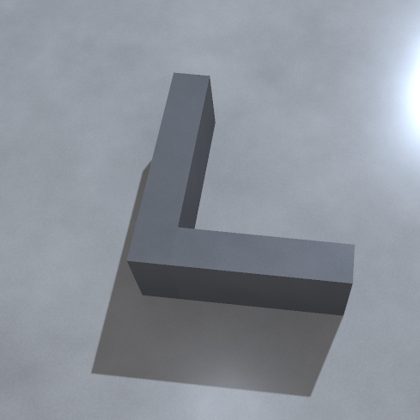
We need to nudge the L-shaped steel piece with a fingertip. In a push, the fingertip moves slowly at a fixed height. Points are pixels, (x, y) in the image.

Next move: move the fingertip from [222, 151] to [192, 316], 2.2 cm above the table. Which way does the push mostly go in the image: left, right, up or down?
down

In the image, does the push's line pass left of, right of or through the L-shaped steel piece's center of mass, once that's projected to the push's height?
Through it

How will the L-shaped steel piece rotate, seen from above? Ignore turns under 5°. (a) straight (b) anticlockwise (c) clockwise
a
